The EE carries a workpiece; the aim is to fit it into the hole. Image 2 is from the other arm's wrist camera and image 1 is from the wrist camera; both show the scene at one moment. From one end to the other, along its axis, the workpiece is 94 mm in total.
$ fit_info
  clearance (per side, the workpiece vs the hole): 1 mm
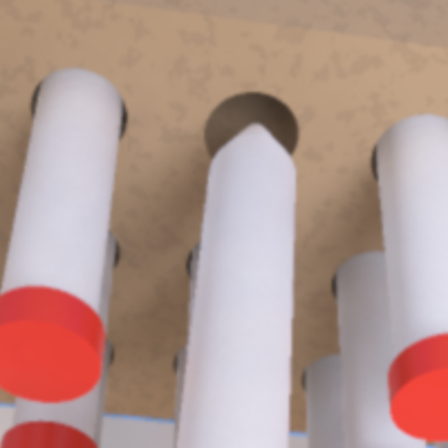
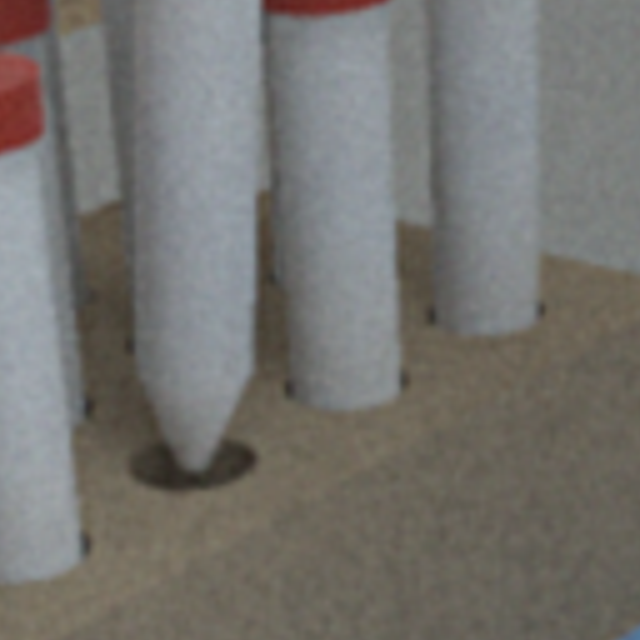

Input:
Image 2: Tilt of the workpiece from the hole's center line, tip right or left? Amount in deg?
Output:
5° left

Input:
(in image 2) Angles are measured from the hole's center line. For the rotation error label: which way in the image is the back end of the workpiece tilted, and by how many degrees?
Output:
Right, 5°

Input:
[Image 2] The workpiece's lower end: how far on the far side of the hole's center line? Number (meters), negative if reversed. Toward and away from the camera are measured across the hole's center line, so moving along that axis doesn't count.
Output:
-0.001

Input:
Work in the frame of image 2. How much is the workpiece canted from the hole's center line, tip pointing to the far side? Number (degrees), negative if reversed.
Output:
1

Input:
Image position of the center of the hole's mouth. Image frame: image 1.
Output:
(251, 136)

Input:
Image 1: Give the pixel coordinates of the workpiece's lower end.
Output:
(255, 133)

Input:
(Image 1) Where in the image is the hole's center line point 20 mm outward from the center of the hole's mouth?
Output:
(250, 220)

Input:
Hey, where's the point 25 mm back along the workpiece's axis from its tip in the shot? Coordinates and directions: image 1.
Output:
(248, 230)

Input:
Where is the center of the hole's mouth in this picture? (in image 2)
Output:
(192, 463)

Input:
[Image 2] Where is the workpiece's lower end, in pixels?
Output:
(193, 464)

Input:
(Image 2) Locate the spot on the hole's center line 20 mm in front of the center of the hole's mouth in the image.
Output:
(178, 299)

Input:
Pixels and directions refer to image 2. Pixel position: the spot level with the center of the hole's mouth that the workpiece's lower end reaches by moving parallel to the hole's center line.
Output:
(193, 466)

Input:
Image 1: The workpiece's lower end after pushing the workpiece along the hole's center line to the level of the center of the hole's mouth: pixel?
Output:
(255, 132)

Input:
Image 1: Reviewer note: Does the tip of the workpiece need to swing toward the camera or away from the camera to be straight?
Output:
The tip needs to swing 5° toward the camera.
